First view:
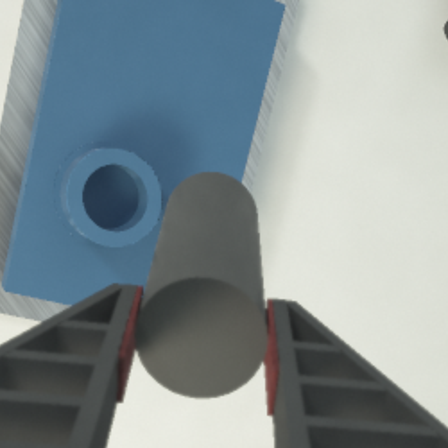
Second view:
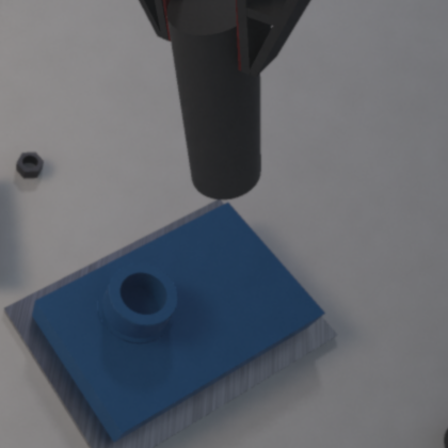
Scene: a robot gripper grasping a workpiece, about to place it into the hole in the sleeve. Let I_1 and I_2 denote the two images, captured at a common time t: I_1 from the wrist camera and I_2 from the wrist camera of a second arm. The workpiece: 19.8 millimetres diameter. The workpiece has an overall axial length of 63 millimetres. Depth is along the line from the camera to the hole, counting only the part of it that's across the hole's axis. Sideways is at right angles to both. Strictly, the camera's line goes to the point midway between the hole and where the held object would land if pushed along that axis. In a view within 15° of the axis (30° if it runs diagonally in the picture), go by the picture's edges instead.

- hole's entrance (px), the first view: (115, 198)
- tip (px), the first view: (211, 218)
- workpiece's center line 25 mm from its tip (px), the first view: (208, 256)
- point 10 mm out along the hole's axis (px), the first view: (121, 199)
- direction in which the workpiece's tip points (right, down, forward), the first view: [-0.04, -0.50, 0.87]
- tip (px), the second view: (225, 173)
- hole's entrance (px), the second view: (143, 293)
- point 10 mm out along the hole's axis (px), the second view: (149, 282)
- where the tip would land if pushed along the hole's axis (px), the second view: (150, 300)
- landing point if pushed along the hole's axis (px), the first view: (129, 200)
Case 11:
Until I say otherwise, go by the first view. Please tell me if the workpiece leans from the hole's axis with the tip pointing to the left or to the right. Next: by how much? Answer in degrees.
18 deg right
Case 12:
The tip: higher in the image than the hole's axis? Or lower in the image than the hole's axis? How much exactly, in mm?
0.7 mm lower
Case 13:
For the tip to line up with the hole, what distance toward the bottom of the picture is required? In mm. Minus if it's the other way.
-0.7
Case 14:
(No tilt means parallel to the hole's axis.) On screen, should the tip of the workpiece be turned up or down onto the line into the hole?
down
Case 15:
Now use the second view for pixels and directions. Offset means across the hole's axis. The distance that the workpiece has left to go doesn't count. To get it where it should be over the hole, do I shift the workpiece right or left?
left
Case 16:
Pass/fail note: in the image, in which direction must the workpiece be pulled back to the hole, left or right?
Left
